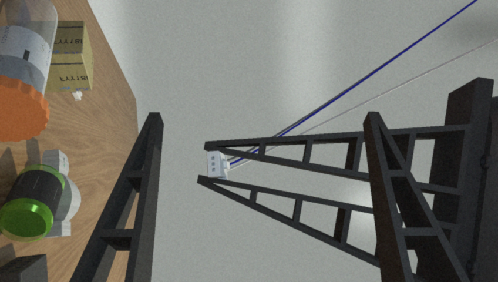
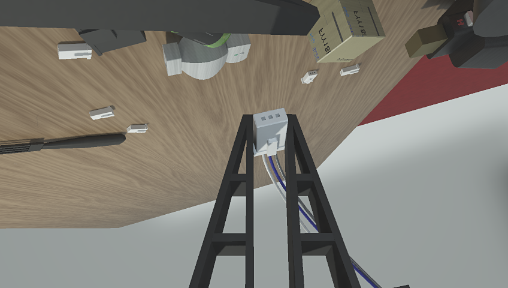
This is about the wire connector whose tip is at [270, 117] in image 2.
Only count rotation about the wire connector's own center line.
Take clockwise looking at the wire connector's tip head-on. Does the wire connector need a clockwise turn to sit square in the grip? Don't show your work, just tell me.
yes
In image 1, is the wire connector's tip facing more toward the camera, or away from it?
toward
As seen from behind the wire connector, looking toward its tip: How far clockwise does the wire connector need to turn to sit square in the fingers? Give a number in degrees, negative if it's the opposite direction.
-14
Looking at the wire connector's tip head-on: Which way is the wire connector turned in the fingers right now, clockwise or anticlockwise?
anticlockwise
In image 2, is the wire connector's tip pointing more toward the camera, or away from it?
toward
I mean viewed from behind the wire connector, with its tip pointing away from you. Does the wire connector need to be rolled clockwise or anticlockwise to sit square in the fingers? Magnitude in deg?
anticlockwise, 14 deg
